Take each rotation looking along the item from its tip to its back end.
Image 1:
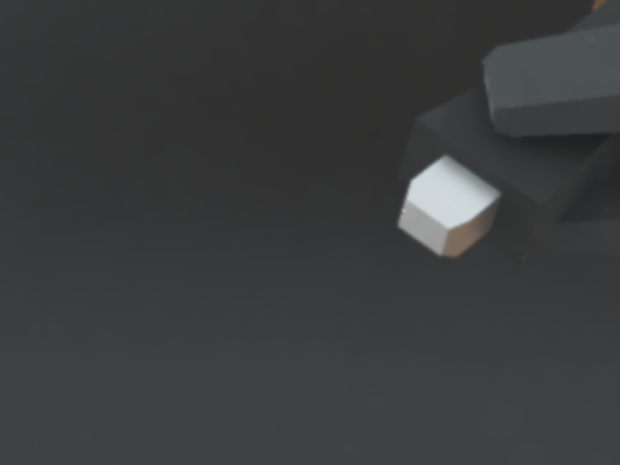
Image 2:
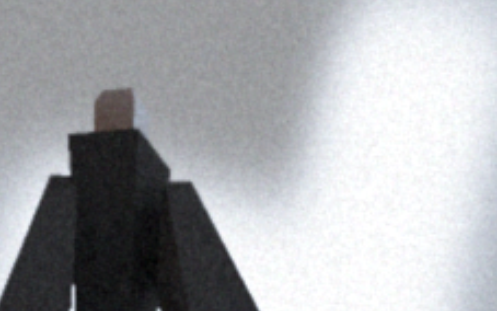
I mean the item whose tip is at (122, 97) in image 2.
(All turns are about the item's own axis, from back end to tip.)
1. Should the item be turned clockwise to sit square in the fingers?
No
